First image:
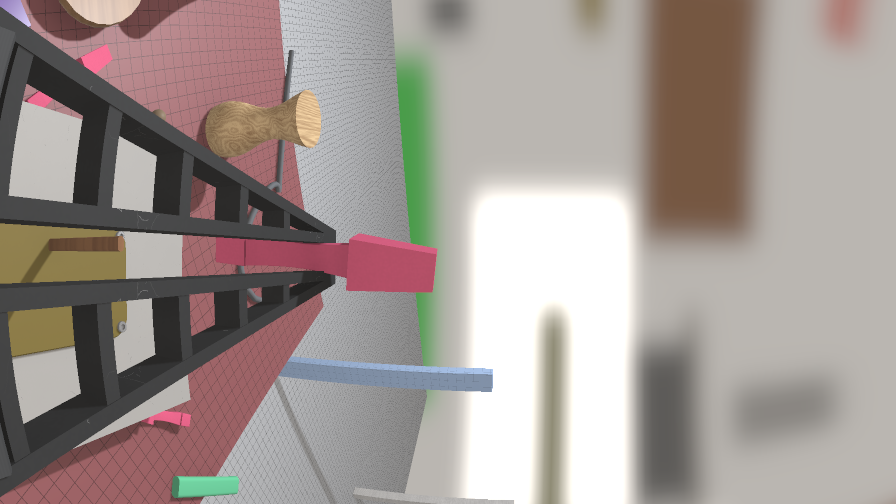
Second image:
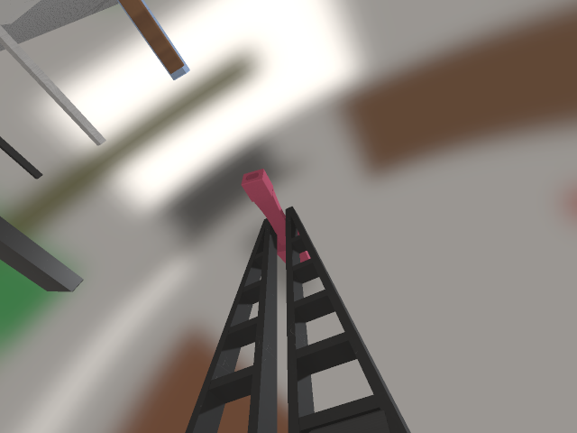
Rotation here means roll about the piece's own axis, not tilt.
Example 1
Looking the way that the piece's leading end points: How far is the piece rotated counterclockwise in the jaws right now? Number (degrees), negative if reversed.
+10
